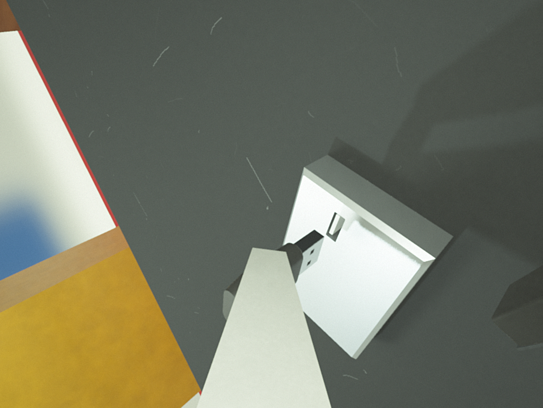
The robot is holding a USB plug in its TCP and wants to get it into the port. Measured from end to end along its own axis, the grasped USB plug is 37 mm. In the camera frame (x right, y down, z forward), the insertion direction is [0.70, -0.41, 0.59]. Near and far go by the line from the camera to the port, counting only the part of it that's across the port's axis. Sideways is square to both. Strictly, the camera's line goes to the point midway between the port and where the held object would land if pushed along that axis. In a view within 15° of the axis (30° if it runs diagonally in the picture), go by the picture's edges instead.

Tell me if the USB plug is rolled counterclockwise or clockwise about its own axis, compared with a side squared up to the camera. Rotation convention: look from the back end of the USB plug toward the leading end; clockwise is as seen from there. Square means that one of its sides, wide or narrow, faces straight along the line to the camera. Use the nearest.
counterclockwise
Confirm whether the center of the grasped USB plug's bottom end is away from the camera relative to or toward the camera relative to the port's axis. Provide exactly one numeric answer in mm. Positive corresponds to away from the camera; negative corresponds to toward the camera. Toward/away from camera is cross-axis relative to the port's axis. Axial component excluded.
0
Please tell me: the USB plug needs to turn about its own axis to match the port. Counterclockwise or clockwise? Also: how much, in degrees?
clockwise, 4°
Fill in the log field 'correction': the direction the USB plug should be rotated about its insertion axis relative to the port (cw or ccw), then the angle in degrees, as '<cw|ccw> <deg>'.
cw 4
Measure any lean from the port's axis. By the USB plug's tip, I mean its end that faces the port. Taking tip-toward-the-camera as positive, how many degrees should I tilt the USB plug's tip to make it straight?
2 degrees
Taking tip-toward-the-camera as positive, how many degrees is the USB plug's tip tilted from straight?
-2 degrees
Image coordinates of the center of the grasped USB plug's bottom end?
x=316, y=245
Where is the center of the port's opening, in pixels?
x=335, y=227
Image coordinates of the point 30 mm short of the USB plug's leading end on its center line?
x=249, y=294
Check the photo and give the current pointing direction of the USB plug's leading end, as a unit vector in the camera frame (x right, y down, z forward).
[0.69, -0.38, 0.61]
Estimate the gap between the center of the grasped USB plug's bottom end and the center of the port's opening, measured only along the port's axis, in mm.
12 mm
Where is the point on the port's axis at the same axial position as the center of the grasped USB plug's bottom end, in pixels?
x=313, y=243
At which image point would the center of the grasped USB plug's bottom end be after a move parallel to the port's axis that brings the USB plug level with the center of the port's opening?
x=337, y=229
